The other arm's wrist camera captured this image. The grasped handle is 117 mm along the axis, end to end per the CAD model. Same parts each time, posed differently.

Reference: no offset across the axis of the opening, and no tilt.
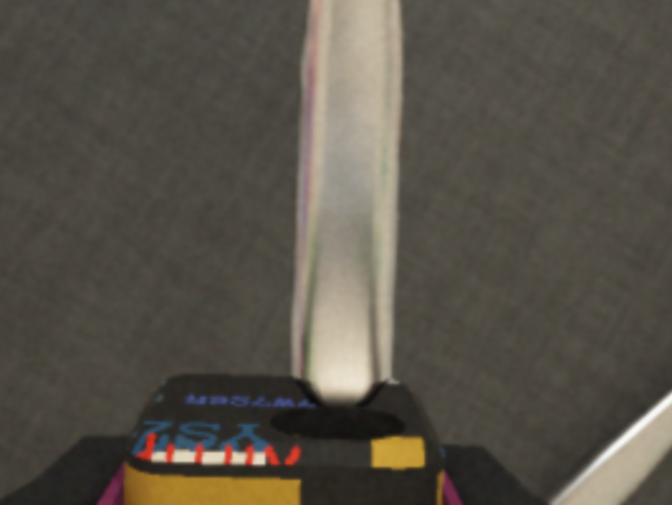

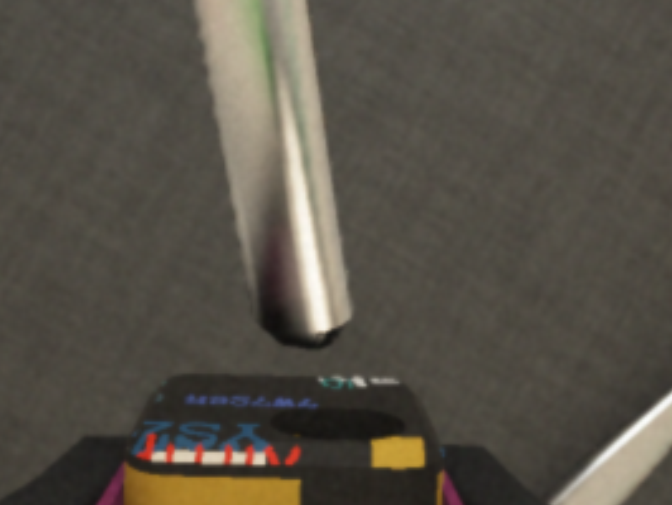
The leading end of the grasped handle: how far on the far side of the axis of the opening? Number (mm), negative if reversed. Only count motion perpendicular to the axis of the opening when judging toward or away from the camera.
-2.8
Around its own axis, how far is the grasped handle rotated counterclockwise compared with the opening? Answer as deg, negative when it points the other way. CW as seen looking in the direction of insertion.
-29
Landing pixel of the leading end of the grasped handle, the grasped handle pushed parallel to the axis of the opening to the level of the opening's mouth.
(302, 428)
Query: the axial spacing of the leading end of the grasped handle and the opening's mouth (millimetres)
12.4 mm

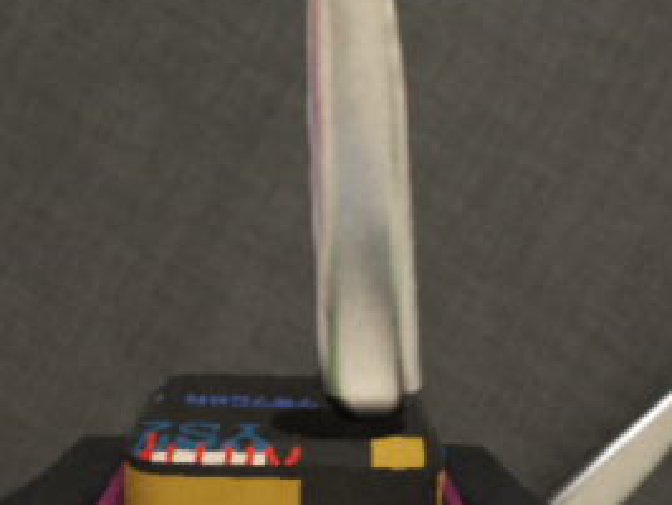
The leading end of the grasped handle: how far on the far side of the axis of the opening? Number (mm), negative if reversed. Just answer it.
0.5
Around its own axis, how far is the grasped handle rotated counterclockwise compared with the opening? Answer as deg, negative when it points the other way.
0
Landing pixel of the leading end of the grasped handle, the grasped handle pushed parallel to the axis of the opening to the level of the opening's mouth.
(370, 423)
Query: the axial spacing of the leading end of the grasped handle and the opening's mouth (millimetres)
1.1 mm

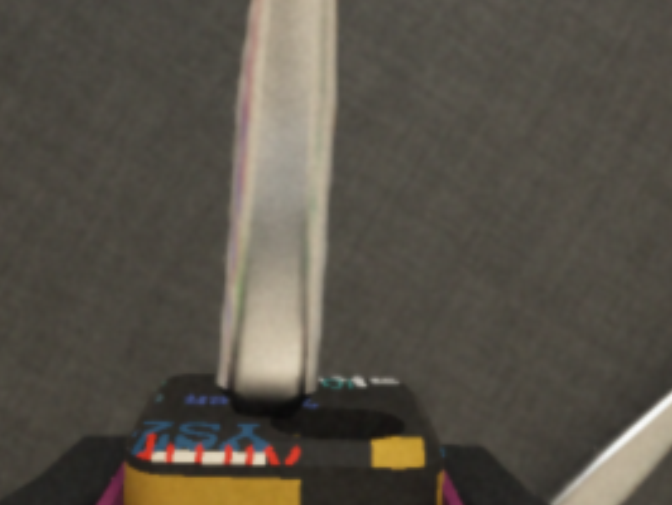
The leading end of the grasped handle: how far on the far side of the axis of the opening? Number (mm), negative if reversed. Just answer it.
2.8
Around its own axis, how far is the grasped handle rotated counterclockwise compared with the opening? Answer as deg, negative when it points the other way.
-1
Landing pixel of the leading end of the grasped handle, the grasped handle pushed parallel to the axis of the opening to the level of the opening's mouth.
(264, 414)
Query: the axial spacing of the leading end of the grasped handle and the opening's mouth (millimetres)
0.3 mm

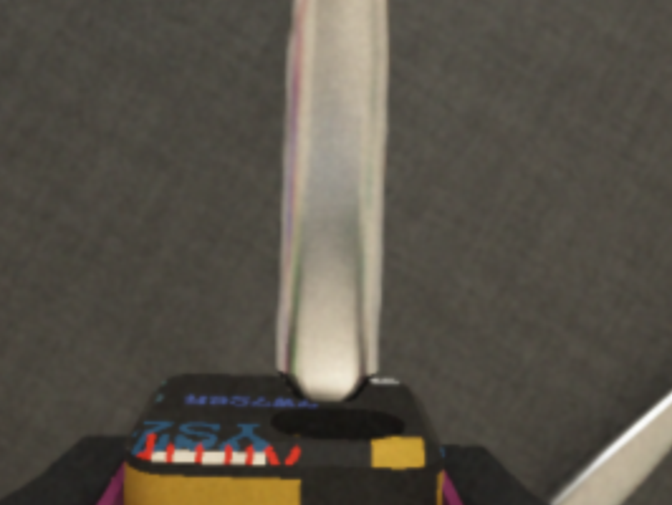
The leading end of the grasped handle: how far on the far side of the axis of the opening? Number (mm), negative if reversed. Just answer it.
-1.1
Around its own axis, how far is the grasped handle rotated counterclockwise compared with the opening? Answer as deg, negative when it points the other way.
0
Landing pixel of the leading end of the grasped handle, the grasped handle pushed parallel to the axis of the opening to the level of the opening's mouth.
(323, 425)
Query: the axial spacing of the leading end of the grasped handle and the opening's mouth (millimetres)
4.0 mm
